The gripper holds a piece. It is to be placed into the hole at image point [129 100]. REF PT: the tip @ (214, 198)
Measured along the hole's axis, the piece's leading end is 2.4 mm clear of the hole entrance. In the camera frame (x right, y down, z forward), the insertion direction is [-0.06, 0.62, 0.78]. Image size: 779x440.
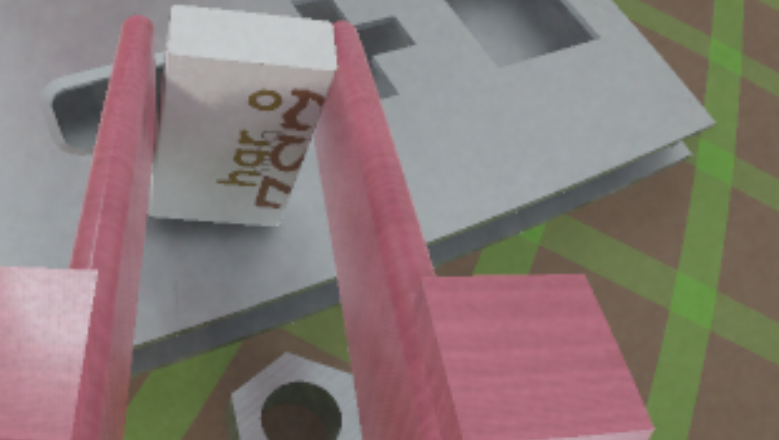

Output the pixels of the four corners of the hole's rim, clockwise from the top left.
(46, 89), (185, 54), (215, 111), (68, 150)
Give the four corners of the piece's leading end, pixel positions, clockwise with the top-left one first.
(150, 170), (278, 181), (279, 227), (146, 216)
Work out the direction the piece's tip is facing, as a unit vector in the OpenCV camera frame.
[-0.12, 0.61, 0.78]
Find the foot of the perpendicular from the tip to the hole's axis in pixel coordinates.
(129, 91)
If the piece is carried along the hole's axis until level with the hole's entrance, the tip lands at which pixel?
(213, 206)
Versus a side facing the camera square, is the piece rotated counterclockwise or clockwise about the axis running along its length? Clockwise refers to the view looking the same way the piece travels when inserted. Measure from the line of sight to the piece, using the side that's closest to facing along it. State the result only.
Counterclockwise
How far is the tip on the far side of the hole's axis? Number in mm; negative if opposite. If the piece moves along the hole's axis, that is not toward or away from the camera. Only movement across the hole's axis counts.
-21.9
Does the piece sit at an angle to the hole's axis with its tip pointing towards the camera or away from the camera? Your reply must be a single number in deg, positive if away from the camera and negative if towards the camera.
0
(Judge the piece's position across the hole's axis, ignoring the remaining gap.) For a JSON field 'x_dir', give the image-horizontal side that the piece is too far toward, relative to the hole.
right
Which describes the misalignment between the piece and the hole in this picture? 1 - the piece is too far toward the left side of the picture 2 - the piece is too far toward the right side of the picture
2
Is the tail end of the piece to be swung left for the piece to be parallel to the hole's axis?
Yes
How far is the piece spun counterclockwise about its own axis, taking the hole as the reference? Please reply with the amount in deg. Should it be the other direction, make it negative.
-23
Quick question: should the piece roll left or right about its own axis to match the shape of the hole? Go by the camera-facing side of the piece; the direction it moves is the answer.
Right
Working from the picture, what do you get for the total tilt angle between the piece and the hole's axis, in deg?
3
